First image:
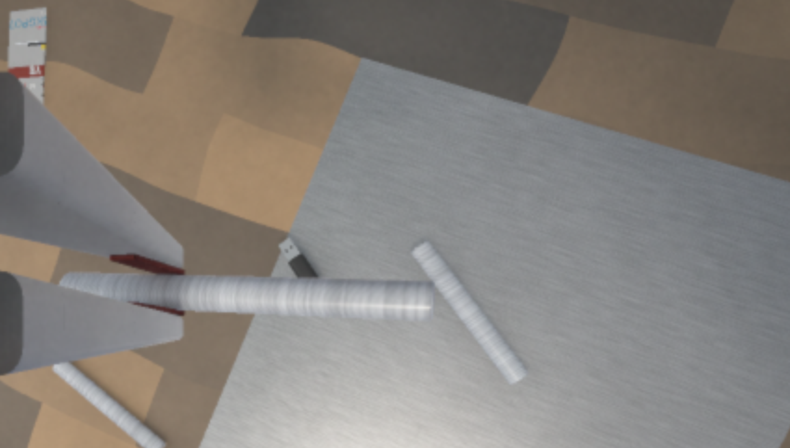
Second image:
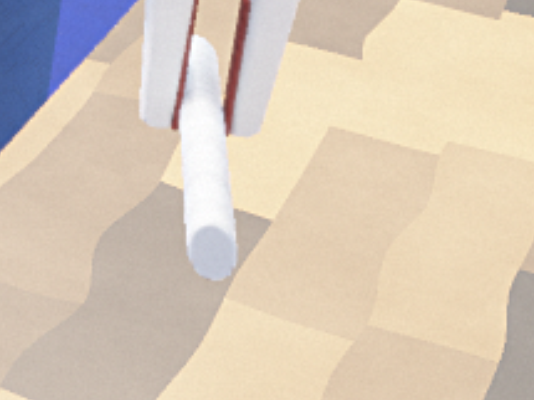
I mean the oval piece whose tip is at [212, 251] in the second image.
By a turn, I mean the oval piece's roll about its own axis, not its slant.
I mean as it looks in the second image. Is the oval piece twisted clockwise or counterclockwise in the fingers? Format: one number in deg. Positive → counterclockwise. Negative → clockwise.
21
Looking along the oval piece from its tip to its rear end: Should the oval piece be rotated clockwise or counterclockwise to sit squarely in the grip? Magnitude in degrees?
21° clockwise
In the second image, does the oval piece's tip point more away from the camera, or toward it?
toward
